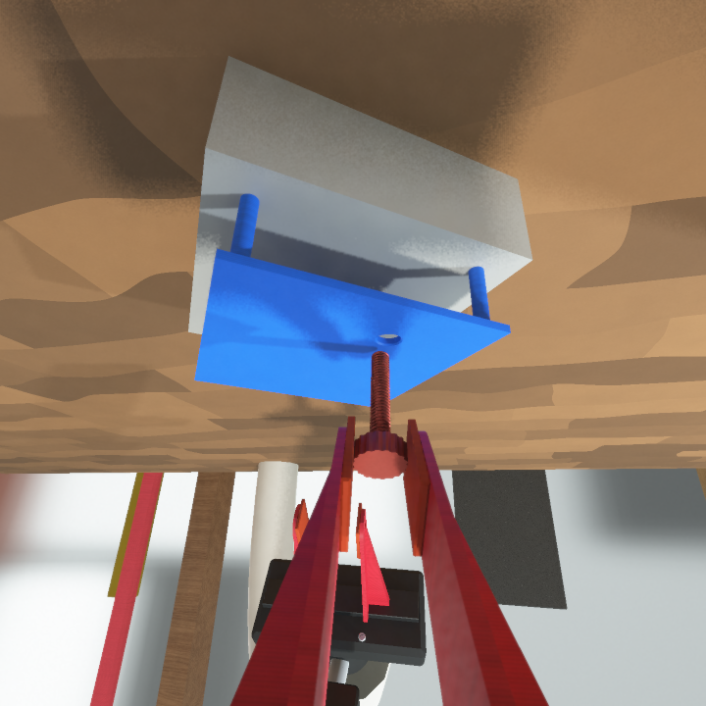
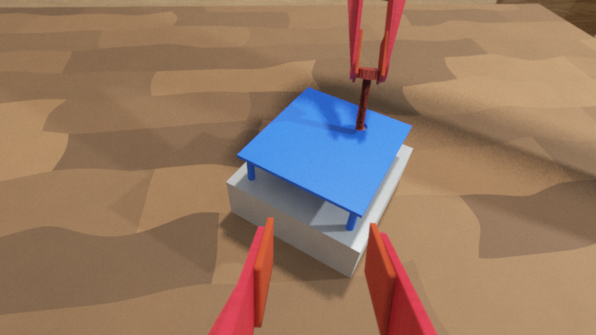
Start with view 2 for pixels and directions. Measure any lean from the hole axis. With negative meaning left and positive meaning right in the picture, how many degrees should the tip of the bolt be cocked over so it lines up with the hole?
-5°
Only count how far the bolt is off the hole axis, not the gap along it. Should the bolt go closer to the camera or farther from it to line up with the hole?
Farther
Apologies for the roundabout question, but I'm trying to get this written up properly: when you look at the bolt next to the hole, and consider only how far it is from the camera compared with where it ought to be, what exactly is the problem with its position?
It's too close to the camera
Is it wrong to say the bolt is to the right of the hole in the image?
Yes
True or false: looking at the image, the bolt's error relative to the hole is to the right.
False
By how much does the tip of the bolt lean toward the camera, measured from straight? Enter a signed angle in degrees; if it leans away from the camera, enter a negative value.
22°
